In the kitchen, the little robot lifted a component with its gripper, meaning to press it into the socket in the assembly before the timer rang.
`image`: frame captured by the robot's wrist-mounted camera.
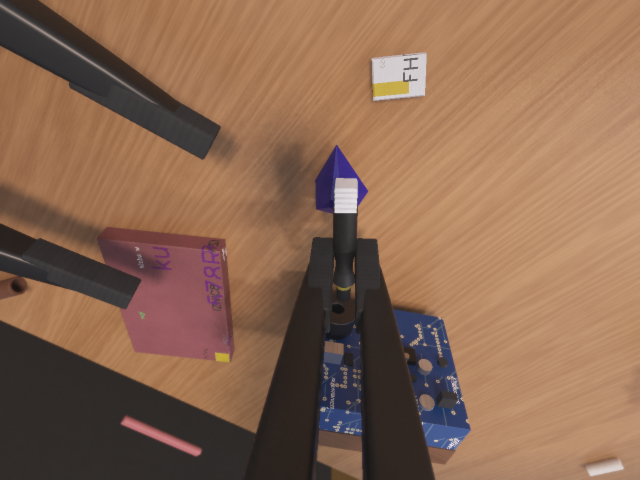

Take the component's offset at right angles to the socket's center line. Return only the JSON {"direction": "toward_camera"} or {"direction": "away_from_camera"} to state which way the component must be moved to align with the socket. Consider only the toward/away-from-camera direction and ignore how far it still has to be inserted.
{"direction": "away_from_camera"}
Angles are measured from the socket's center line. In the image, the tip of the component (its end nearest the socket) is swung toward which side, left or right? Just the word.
right
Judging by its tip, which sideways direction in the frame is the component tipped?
Right
